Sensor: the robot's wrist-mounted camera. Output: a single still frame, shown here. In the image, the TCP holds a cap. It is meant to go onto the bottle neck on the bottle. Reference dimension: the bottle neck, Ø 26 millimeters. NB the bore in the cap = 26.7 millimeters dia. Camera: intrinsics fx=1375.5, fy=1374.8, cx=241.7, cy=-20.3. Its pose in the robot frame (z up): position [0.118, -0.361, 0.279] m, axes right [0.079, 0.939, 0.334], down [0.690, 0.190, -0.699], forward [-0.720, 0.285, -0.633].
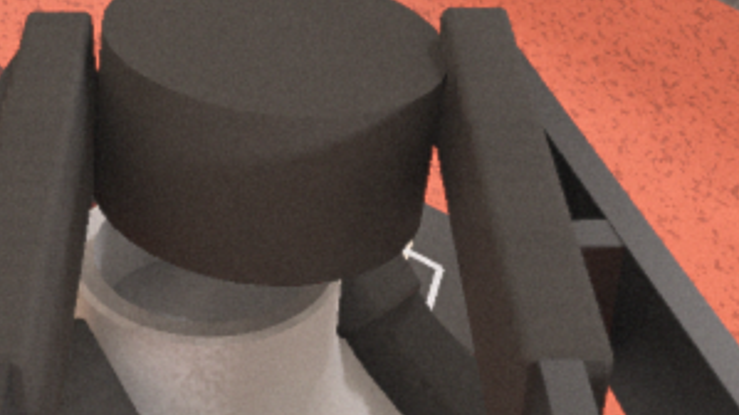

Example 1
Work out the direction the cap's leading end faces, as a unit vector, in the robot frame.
[0.35, 0.19, -0.92]

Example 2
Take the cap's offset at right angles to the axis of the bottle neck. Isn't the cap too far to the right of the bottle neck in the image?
Yes

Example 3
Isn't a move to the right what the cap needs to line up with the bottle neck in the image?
No

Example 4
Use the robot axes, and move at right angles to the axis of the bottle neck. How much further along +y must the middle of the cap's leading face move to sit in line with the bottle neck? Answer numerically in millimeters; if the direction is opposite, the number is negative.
-4

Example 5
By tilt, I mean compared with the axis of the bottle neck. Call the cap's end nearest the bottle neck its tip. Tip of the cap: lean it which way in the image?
Right

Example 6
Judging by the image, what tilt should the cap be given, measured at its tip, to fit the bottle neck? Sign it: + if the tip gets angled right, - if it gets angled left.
3°

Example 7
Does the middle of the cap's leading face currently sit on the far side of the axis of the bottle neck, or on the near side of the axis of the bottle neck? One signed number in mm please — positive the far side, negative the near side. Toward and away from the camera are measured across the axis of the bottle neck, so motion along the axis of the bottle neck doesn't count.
-1

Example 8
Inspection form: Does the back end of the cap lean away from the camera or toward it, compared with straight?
The back end leans 4° away from the camera.

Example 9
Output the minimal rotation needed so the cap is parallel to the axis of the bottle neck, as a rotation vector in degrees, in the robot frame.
[4, 3, 2]
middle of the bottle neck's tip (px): (206, 247)
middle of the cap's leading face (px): (256, 189)
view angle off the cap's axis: 59 deg
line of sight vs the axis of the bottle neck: 52 deg
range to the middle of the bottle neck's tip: 13.3 cm
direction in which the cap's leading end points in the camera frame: [-0.10, 0.92, 0.38]
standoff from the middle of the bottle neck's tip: 8 mm
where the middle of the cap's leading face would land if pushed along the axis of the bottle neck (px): (252, 258)
